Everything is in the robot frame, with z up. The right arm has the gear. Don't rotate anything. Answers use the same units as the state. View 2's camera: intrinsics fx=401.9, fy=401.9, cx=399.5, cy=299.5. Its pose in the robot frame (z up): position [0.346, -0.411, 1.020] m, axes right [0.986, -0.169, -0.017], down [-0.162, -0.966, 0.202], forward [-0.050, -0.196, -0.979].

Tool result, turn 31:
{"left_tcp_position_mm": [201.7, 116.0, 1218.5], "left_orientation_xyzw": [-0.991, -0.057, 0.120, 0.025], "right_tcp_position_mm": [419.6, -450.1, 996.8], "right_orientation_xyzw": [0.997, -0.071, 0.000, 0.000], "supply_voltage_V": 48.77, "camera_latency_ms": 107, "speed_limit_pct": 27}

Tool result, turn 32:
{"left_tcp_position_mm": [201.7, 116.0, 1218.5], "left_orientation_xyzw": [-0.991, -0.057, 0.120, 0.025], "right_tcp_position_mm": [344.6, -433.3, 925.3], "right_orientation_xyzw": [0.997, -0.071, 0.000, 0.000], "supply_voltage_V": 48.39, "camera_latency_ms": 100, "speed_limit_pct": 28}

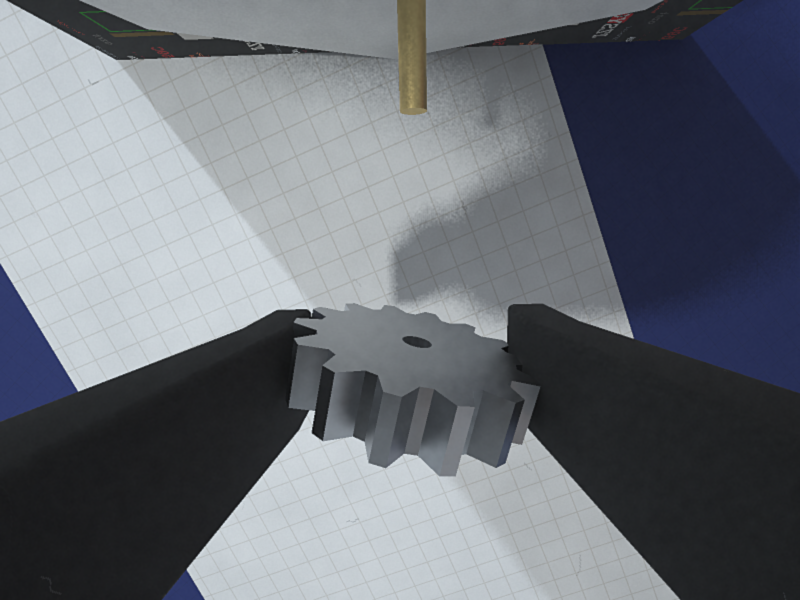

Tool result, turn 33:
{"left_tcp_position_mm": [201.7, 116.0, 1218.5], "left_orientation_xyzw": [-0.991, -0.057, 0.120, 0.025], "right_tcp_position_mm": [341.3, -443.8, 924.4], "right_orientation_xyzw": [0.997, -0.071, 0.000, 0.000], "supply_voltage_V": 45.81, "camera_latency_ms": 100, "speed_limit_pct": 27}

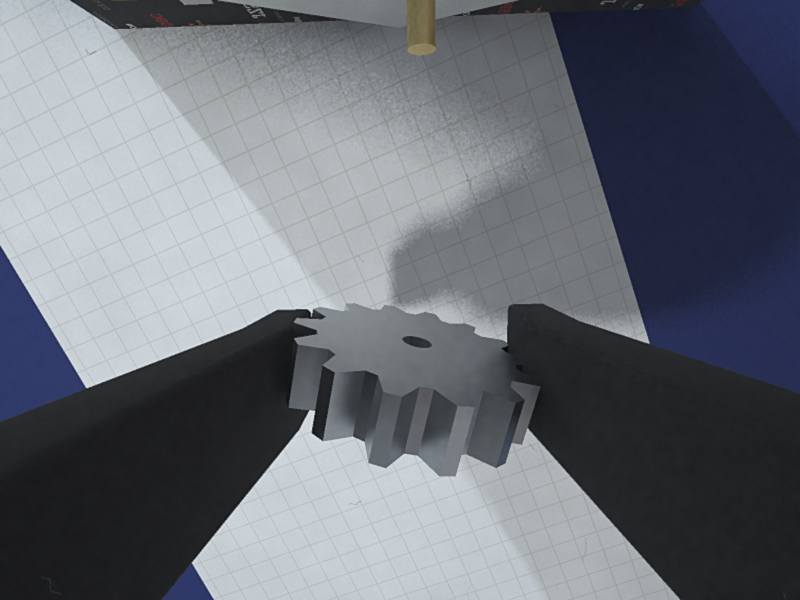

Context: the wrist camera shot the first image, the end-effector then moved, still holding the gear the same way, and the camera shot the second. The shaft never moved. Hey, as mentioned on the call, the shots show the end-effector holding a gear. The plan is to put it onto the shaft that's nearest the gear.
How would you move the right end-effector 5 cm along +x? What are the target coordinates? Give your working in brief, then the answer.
Now at [341.3, -443.8, 924.4]
Move by [50.0, 0.0, 0.0]
x: 341.3 + 50.0 = 391.3
y: -443.8 + 0.0 = -443.8
z: 924.4 + 0.0 = 924.4
Answer: [391.3, -443.8, 924.4]
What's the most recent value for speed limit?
27%
